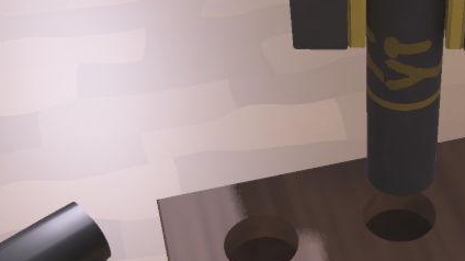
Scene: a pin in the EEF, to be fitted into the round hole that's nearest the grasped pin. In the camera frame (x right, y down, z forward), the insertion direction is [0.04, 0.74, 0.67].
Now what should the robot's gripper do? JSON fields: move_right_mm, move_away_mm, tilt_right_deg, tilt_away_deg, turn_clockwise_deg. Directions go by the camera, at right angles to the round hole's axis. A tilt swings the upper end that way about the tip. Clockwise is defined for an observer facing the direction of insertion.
{"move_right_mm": -0.1, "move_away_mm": 0.0, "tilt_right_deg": 0, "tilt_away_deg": 0, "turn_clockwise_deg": 0}
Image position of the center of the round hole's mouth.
(399, 213)
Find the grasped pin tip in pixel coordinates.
(400, 171)
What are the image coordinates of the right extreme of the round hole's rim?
(436, 215)
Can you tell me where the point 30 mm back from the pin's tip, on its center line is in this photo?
(405, 14)
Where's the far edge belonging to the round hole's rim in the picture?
(399, 187)
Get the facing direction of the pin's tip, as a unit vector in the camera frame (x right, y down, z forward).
[0.04, 0.74, 0.67]
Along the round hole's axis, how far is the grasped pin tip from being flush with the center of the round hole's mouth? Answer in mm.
9.7 mm
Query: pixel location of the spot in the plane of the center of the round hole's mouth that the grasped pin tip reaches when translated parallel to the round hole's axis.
(399, 213)
